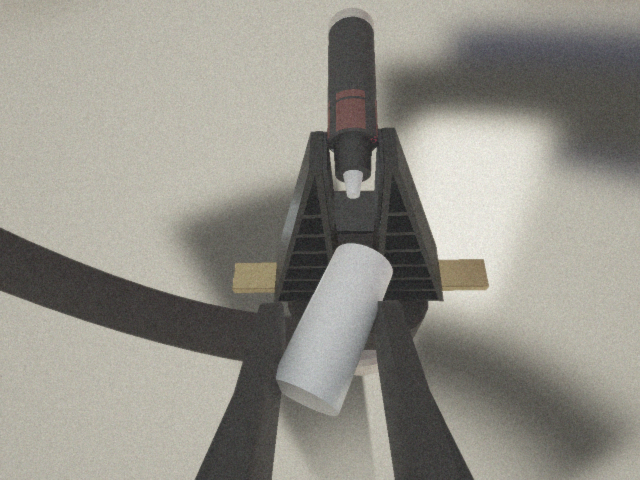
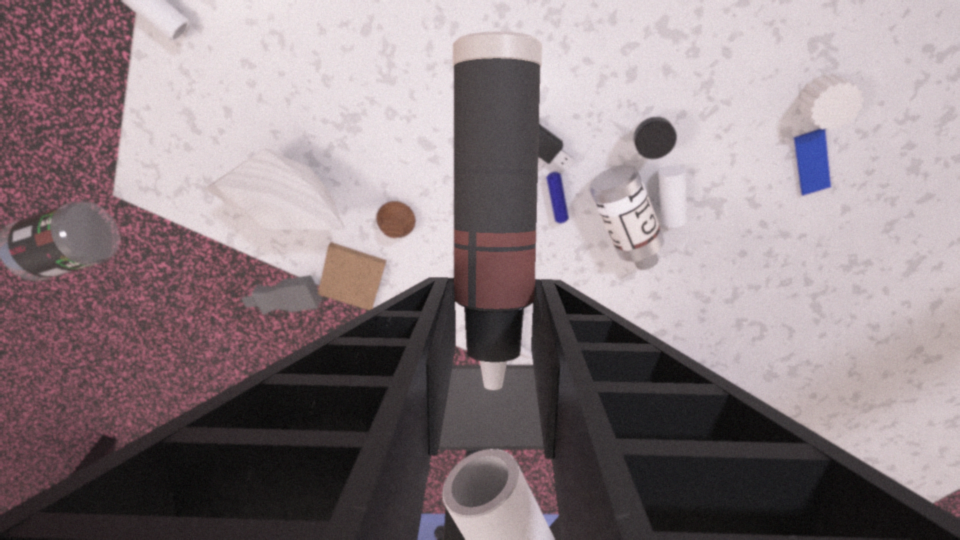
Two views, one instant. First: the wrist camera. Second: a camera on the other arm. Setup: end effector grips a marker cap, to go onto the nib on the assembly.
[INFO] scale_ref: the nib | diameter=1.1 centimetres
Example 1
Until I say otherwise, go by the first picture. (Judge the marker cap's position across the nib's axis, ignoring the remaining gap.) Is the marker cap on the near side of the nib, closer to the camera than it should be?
No

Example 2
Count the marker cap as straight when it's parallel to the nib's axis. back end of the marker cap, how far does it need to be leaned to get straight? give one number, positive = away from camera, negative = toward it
+17°

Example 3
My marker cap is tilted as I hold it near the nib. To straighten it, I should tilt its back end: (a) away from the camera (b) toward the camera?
a

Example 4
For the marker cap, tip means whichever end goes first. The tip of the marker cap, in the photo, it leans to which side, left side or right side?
right

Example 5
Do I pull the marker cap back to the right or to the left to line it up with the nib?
left

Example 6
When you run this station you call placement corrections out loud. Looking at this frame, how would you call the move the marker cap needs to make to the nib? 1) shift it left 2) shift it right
1

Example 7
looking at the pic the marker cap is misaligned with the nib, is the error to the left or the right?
to the right
